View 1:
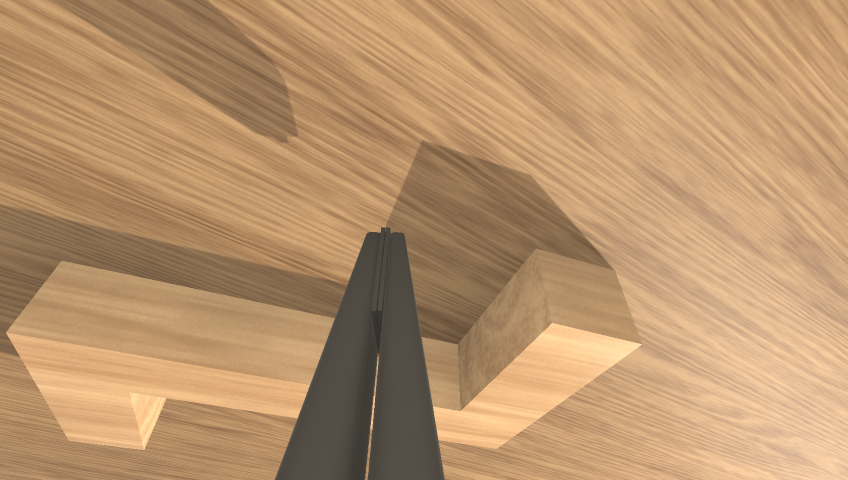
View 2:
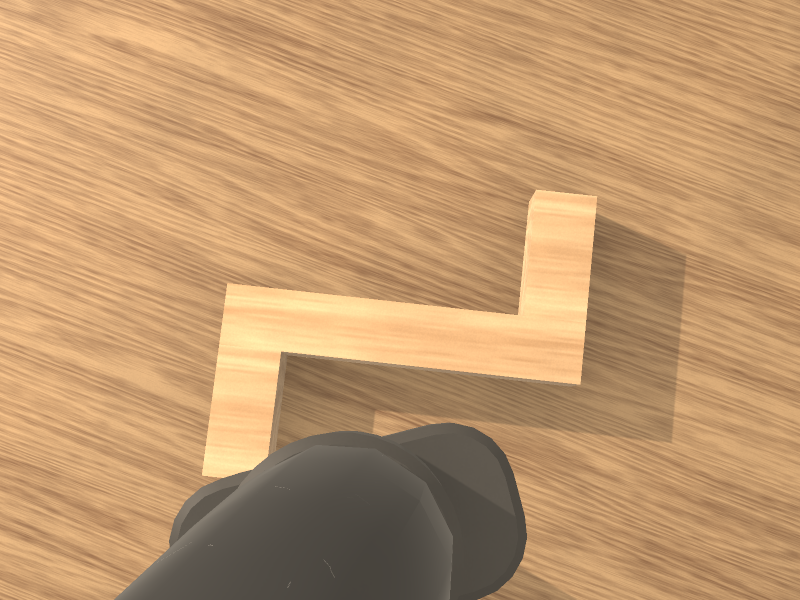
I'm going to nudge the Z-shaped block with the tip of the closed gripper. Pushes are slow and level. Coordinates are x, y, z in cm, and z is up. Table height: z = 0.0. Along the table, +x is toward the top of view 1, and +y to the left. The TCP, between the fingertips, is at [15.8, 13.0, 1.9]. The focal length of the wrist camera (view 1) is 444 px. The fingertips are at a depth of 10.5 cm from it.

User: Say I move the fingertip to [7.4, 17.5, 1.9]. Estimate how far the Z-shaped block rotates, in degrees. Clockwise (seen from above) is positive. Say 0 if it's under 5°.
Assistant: 0

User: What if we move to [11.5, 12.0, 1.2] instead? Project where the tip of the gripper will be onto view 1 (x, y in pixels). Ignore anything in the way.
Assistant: [430, 330]
